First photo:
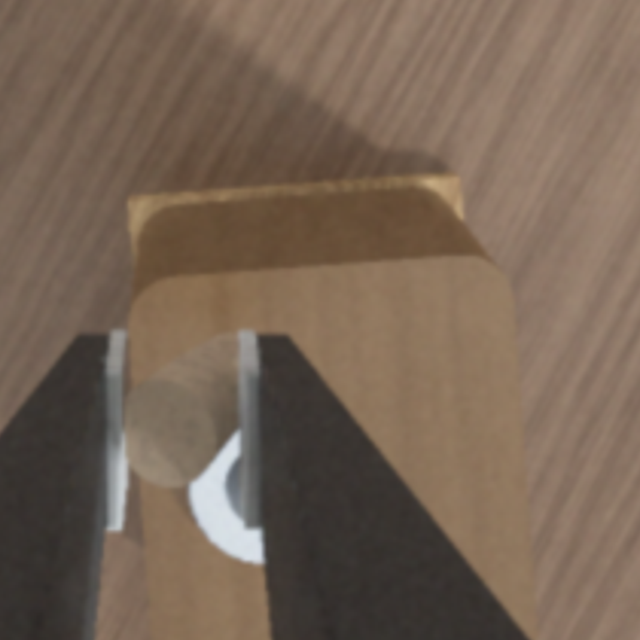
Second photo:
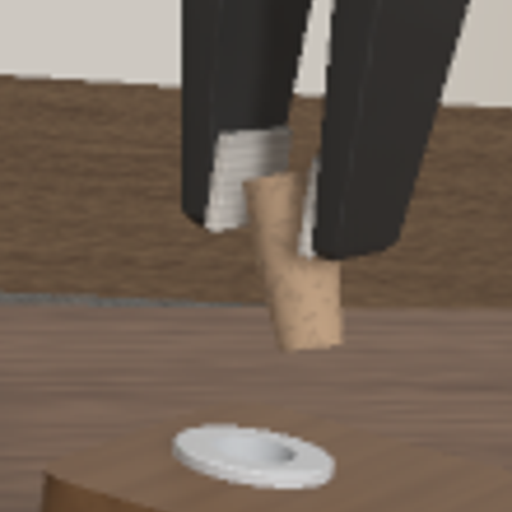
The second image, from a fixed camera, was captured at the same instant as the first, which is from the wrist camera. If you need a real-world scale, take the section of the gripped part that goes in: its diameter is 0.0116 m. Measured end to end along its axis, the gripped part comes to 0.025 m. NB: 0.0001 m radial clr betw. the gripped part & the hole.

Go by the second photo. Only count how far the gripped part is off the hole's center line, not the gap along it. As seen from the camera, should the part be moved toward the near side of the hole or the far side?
near
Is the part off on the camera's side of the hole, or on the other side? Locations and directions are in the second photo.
the other side
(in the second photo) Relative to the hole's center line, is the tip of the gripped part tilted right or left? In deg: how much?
16.4° right
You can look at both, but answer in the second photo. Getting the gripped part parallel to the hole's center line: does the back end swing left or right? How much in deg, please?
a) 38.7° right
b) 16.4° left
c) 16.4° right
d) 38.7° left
c
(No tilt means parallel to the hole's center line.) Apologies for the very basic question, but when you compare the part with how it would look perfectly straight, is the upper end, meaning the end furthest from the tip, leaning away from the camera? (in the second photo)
Yes
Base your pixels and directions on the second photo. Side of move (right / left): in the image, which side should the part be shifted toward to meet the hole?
Left
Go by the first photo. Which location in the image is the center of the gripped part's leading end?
[233, 367]
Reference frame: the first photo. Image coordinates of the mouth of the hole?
[266, 487]
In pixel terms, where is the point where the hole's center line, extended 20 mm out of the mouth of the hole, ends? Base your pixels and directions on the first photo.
[276, 560]
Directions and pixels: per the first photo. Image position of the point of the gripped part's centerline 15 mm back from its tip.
[194, 405]
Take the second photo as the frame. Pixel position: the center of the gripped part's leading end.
[310, 347]
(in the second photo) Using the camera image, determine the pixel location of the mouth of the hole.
[254, 449]
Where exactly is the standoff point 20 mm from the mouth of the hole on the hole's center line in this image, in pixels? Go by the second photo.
[273, 308]
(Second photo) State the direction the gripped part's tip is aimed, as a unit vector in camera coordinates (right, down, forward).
[0.14, 0.99, -0.10]
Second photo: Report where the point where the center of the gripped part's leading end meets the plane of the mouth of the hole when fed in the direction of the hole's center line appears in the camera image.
[301, 417]
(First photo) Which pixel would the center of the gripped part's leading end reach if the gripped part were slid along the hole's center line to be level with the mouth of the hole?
[230, 339]
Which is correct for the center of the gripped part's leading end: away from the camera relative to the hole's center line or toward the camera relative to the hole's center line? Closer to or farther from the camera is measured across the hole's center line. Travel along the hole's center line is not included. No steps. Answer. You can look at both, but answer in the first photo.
Toward
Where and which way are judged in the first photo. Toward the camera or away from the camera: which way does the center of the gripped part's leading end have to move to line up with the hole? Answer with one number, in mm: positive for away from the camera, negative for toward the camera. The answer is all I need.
21
